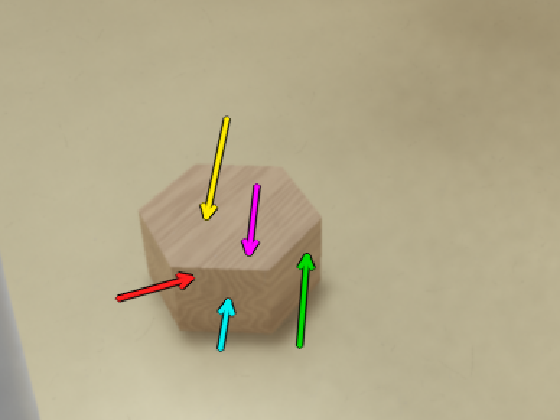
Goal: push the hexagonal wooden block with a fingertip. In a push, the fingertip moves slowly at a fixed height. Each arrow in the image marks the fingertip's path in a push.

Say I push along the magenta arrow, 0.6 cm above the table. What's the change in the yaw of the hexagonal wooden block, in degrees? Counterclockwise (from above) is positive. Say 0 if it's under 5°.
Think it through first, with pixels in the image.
The push goes from [257, 186] to [249, 253].
In the image, it goes mostly down.
The center of mass is at [232, 246]. Projected to the push's height, it's at [233, 267].
The push's line passes right of the center of mass.
Pushing down, right of the center of mass, turns it clockwise.
Answer: -12
